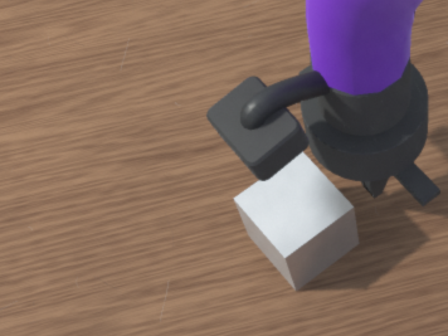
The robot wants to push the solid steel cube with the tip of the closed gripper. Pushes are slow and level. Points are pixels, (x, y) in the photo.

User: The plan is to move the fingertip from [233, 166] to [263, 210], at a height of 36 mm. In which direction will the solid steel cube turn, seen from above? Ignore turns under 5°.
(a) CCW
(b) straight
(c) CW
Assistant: a
